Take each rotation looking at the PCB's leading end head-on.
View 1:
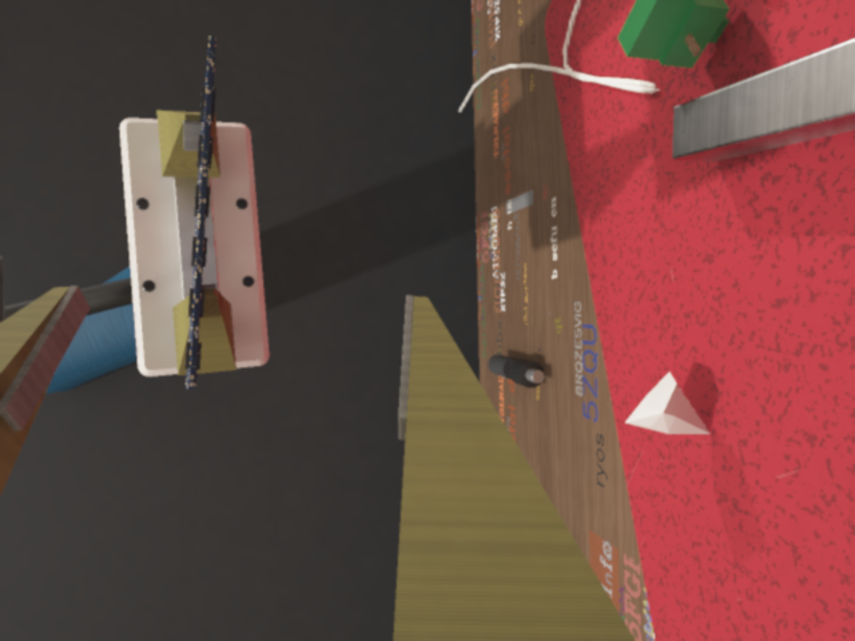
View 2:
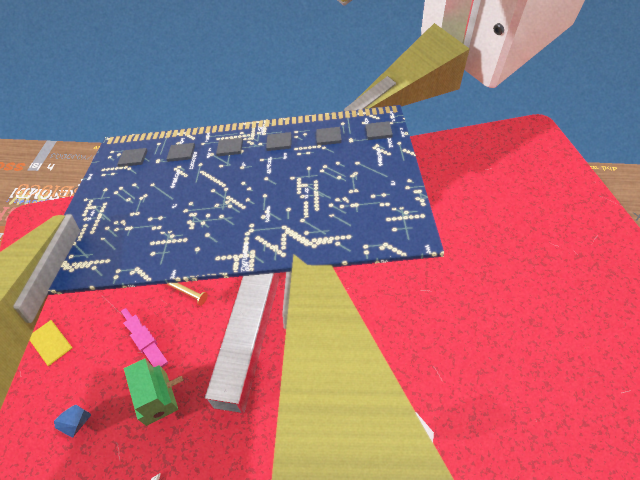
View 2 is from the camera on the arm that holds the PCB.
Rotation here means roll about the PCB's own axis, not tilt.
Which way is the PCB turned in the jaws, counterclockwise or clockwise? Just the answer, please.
Clockwise
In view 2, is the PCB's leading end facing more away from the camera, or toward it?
Away
